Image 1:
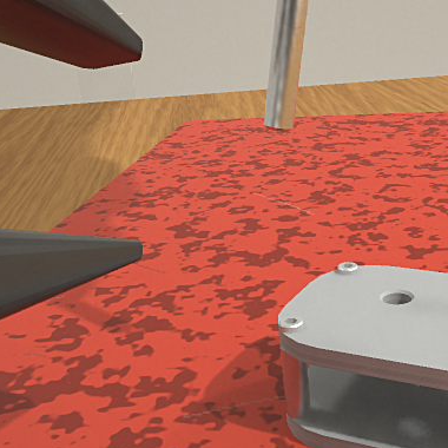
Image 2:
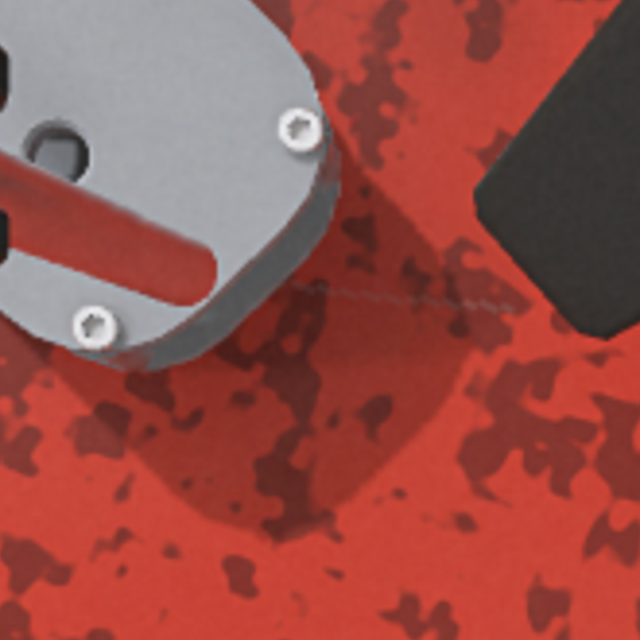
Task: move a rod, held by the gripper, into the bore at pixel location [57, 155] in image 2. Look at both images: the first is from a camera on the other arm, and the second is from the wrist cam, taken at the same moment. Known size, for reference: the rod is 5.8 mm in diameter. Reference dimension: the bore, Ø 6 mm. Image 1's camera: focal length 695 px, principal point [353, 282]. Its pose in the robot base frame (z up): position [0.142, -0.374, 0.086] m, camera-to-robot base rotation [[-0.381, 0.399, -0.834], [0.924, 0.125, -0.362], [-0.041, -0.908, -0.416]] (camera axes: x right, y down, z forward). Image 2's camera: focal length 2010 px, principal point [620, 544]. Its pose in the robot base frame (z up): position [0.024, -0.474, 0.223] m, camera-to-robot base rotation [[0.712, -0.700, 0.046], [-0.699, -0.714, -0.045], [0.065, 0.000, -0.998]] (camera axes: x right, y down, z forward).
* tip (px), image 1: [278, 129]
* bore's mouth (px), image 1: [396, 296]
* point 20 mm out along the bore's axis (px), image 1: [395, 203]
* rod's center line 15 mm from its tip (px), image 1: [287, 49]
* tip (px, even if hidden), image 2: [186, 273]
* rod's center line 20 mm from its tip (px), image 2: [88, 233]
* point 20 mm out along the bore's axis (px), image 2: [8, 111]
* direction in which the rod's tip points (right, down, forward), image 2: [0.14, 0.01, 0.99]
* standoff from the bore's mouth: 34 mm
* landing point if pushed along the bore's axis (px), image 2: [238, 319]
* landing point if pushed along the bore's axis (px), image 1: [291, 285]
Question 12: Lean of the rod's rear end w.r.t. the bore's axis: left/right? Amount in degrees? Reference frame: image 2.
11.7° left
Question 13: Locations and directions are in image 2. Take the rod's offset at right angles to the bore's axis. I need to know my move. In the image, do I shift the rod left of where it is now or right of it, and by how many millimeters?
Left of it, 18 mm
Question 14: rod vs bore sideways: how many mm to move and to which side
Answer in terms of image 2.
18 mm, left
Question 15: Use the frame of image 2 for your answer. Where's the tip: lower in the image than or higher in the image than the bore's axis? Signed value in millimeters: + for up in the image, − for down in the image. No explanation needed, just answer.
-16
